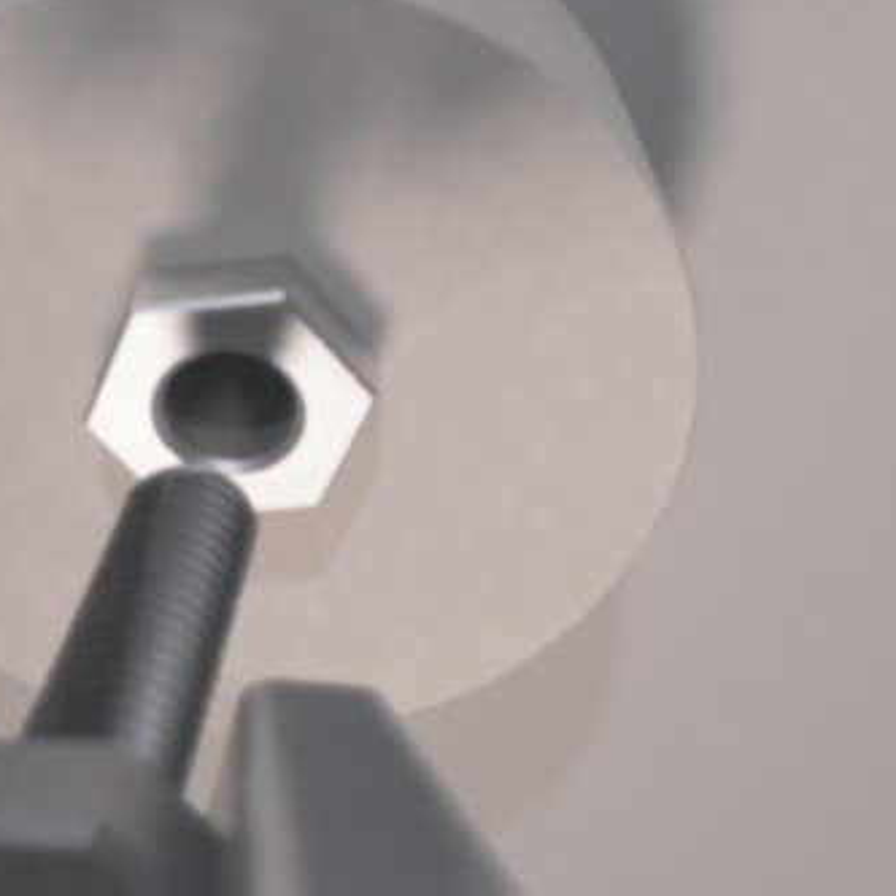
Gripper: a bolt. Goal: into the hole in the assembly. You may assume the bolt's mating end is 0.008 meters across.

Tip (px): (191, 517)
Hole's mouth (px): (227, 413)
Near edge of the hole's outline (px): (238, 357)
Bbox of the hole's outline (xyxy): [159, 356, 296, 467]
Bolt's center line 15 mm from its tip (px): (132, 680)
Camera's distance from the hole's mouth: 9.3 cm
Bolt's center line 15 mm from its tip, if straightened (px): (153, 699)
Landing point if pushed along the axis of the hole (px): (212, 416)
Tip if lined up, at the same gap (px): (209, 514)

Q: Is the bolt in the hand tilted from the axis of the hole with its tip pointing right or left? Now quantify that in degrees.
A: 4 deg right

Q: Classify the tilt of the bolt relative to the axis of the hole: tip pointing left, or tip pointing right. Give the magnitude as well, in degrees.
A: 4 deg right

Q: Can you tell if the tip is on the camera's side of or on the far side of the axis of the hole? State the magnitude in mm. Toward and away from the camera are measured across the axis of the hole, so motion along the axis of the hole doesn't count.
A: 0 mm

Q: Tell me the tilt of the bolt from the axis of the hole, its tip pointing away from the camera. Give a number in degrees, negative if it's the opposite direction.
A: 4

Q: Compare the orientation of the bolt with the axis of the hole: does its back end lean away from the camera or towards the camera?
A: Towards

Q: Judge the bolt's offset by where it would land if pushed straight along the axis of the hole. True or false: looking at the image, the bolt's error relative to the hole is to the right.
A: False
